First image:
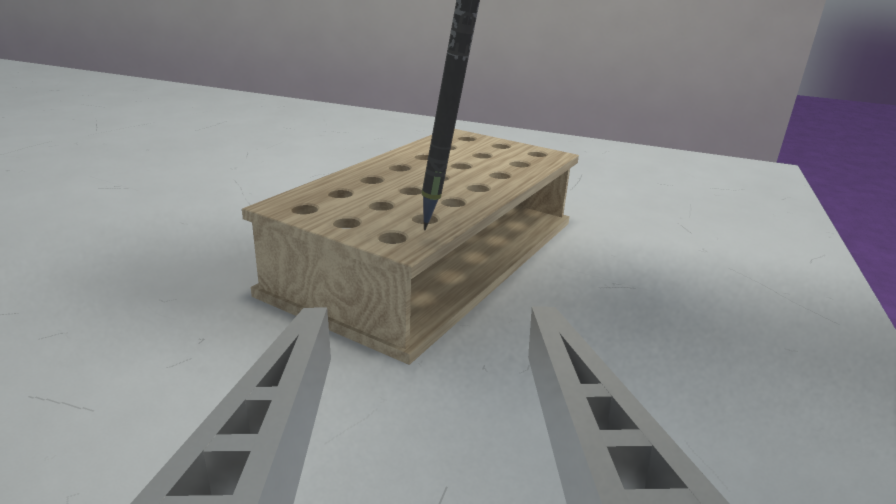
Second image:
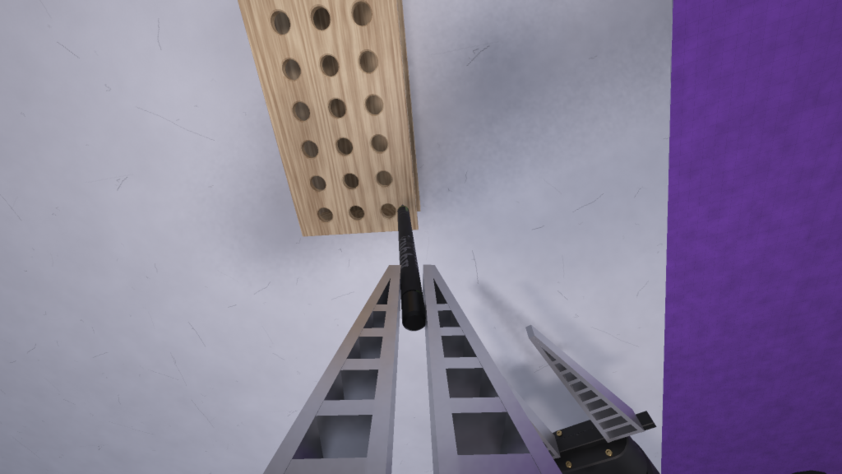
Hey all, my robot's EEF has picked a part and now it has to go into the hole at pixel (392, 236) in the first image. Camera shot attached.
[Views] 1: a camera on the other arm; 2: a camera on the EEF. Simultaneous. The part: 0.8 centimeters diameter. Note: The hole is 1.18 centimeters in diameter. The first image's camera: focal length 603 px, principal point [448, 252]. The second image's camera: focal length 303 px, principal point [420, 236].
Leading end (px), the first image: [424, 229]
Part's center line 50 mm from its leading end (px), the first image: [447, 111]
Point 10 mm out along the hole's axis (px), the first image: [392, 214]
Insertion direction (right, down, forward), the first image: [-0.05, 0.89, 0.45]
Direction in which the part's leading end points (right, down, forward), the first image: [-0.18, 0.86, 0.47]
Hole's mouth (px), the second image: [388, 211]
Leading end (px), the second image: [402, 204]
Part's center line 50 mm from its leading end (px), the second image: [405, 228]
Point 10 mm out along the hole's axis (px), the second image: [386, 216]
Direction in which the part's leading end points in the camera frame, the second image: [-0.08, -0.37, 0.92]
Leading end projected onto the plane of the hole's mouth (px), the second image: [403, 203]
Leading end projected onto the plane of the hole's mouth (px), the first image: [424, 239]
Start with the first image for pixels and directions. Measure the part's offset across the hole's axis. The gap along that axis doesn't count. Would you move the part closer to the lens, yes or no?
No
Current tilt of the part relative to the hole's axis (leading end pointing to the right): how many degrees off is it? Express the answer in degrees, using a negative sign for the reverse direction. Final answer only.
-8
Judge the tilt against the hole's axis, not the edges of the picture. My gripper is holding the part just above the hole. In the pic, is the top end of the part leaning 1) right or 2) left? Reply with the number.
1
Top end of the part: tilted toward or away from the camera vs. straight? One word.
toward
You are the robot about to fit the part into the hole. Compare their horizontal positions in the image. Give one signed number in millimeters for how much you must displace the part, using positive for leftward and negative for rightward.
+13.2 mm
